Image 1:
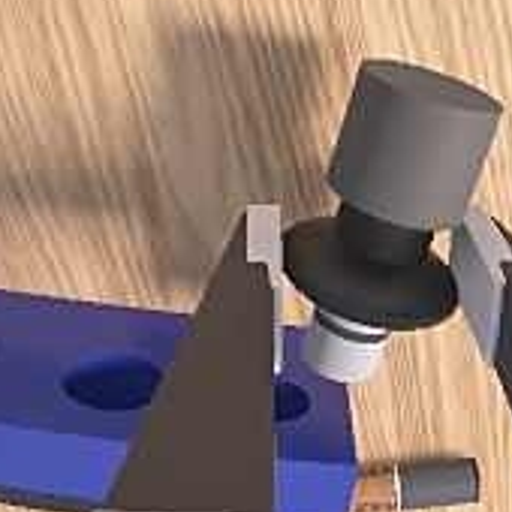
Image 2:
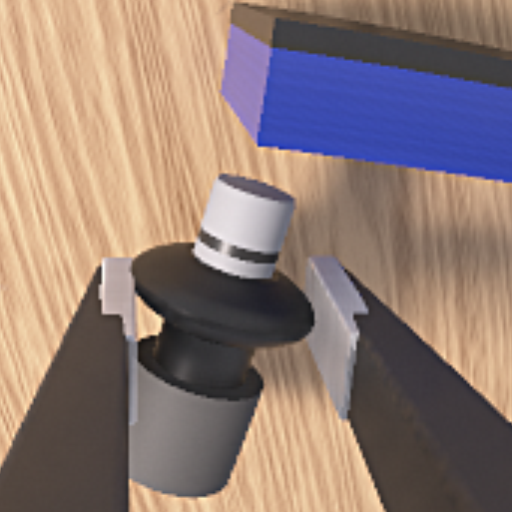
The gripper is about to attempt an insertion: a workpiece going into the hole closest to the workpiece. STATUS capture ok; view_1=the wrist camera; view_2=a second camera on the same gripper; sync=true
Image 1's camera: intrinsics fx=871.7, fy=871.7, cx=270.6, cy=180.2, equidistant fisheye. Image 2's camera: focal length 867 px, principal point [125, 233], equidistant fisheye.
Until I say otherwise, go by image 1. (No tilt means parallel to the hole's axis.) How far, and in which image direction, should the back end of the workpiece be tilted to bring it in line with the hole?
8.0° to the left
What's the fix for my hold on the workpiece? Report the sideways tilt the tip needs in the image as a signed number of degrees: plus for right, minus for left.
8.0°
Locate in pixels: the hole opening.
[272, 398]
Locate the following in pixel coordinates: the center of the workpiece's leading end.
[337, 360]
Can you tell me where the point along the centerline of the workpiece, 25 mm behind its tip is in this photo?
[370, 268]
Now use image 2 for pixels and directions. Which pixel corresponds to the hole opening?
[327, 134]
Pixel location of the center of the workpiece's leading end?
[256, 187]
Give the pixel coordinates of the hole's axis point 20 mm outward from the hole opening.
[310, 224]
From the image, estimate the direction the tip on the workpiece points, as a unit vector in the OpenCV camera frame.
[0.26, -0.93, -0.28]
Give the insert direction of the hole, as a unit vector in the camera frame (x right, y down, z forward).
[0.12, -0.94, -0.31]
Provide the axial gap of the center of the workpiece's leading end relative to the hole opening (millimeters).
13.2
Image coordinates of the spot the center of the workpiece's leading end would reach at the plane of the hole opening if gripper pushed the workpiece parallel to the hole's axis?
[266, 126]
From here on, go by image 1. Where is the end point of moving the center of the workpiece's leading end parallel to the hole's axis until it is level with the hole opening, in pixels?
[328, 407]
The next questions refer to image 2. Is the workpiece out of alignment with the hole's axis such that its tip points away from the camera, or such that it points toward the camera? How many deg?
2.9° away
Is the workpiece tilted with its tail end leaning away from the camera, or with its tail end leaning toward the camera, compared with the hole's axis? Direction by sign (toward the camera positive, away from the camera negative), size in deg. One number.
2.9
